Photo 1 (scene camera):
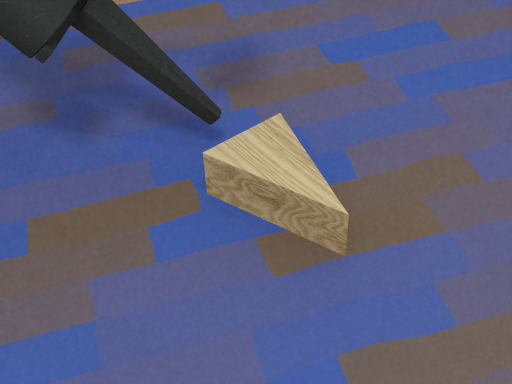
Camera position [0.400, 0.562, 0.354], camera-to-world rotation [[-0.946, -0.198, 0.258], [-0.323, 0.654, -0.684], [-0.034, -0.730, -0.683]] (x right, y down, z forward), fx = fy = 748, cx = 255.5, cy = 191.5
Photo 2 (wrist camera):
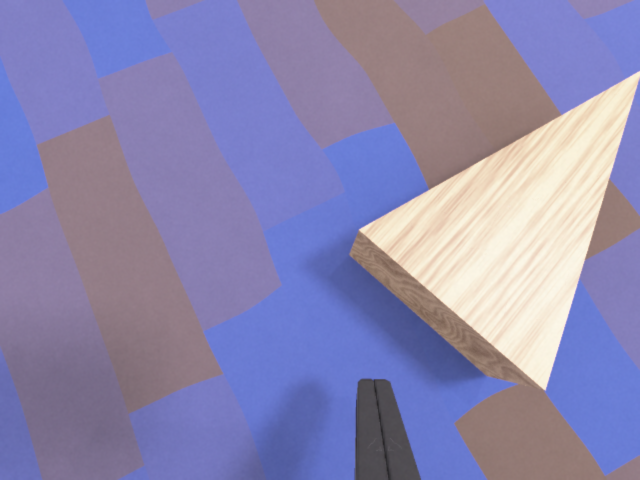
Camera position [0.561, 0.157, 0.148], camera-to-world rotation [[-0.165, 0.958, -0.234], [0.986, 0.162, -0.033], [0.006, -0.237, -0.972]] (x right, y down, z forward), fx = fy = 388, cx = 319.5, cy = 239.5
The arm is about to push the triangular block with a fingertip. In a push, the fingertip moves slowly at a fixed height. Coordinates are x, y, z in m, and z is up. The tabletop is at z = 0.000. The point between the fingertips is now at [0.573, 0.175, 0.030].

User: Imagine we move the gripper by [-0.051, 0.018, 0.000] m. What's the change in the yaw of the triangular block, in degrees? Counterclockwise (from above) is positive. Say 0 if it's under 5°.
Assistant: -15
